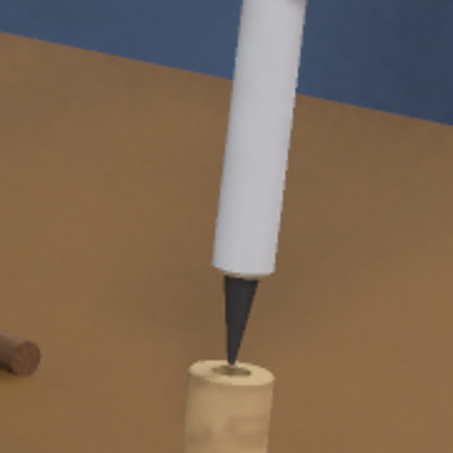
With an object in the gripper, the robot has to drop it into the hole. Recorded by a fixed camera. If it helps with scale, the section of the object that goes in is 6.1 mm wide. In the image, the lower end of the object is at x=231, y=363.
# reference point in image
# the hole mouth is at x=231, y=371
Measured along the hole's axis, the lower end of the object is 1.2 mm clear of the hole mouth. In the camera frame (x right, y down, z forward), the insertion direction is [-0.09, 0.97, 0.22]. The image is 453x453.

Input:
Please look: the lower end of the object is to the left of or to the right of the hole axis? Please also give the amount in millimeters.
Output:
Left, 0.2 mm
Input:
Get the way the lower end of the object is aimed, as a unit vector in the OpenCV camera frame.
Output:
[-0.10, 0.97, 0.22]
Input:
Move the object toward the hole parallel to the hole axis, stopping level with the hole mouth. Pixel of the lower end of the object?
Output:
x=230, y=371
